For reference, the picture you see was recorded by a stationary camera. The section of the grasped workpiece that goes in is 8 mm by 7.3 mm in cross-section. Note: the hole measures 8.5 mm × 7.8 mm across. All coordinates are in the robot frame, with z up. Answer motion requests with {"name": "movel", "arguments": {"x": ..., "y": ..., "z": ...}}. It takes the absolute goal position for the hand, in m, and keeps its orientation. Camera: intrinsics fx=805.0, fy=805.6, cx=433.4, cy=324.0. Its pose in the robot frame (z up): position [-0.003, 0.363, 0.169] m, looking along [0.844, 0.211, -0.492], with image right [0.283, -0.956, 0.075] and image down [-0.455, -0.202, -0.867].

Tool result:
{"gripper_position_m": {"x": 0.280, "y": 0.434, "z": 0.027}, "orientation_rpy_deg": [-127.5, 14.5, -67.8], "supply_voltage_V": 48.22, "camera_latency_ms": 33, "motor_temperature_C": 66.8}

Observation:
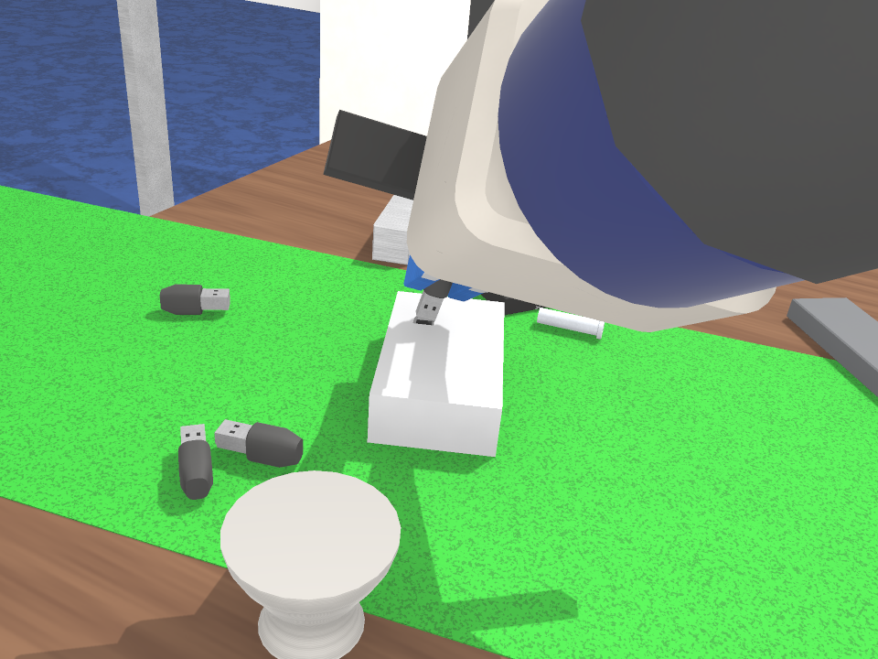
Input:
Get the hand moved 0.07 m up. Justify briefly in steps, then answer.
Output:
Now at {"x": 0.280, "y": 0.434, "z": 0.027}
Move by {"x": 0.000, "y": 0.000, "z": 0.070}
x: 0.280 + 0.000 = 0.280
y: 0.434 + 0.000 = 0.434
z: 0.027 + 0.070 = 0.097
=> {"name": "movel", "arguments": {"x": 0.280, "y": 0.434, "z": 0.097}}
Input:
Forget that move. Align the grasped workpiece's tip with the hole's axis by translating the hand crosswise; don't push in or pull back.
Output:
{"name": "movel", "arguments": {"x": 0.281, "y": 0.434, "z": 0.027}}
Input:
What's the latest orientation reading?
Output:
[-127.5, 14.5, -67.8]
